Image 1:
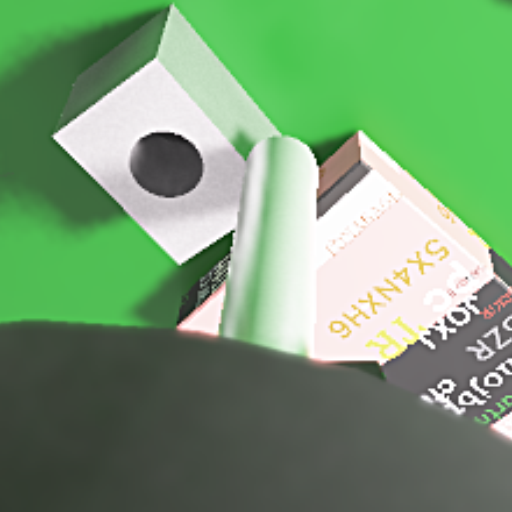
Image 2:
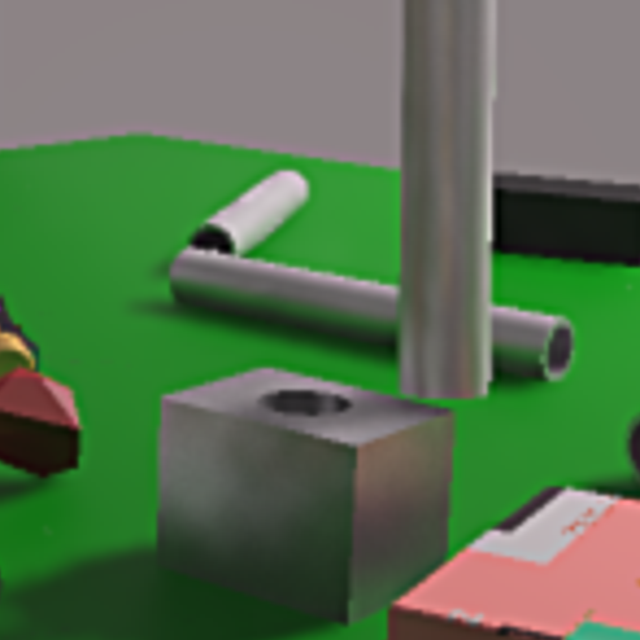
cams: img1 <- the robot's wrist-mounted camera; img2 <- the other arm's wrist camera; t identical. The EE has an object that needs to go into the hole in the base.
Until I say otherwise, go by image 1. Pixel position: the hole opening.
(166, 165)

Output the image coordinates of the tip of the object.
(281, 169)

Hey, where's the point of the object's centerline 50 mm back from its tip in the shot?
(269, 296)

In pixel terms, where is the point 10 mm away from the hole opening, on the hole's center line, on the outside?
(160, 191)

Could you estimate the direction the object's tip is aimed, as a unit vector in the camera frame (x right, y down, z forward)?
[0.00, -0.55, 0.84]

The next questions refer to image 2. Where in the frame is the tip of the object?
(443, 392)

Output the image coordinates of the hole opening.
(304, 402)

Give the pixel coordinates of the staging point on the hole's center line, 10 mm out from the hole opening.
(307, 338)

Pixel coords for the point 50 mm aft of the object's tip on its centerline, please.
(447, 66)

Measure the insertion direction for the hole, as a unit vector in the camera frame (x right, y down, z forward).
[-0.03, 0.97, 0.22]

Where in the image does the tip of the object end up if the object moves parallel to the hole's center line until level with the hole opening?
(442, 397)

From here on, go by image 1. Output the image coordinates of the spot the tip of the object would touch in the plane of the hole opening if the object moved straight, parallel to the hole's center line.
(281, 167)

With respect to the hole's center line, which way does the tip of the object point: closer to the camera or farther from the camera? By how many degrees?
farther, 6.1°

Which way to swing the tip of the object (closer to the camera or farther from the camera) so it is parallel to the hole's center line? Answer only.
closer

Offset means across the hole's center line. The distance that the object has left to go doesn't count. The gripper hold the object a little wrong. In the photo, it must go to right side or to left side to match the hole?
Left side

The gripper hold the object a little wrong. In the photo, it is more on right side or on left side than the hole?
Right side

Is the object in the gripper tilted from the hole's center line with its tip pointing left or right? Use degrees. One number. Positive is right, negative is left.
1.5
